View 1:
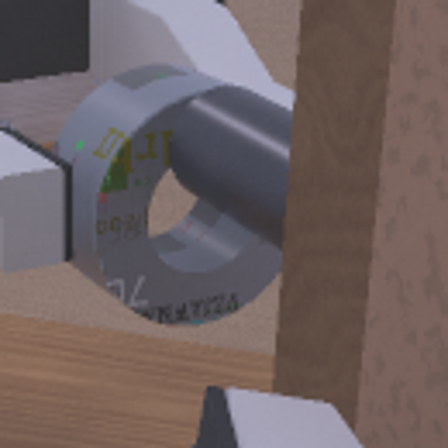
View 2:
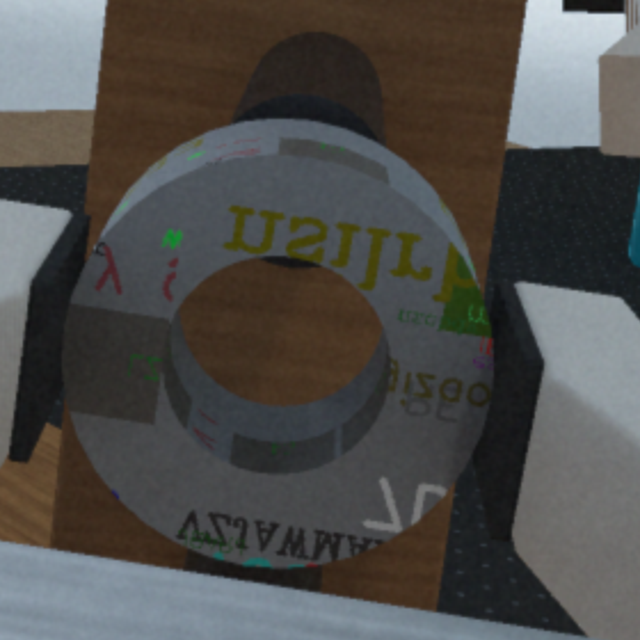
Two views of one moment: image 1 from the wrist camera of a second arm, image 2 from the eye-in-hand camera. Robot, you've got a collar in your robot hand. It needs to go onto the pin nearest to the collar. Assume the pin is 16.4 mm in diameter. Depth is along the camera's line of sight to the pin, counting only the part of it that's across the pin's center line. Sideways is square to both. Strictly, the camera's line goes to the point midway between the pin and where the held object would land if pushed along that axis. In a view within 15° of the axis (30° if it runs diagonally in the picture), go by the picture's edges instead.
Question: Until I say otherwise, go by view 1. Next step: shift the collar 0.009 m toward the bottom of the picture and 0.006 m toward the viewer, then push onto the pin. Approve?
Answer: Not yet. That move goes the wrong way. Shift the collar 0.009 m toward the top of the picture and 0.006 m toward the viewer. Then slide it straight on.
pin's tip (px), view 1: (221, 142)
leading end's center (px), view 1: (205, 210)
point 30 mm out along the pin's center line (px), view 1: (125, 88)
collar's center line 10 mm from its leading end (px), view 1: (171, 191)
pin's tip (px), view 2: (299, 182)
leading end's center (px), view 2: (281, 308)
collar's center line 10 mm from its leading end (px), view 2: (278, 342)
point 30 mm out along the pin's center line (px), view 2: (285, 258)
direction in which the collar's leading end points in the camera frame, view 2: [0.06, -0.20, 0.98]
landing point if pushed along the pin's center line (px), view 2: (283, 298)
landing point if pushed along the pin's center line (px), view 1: (217, 218)
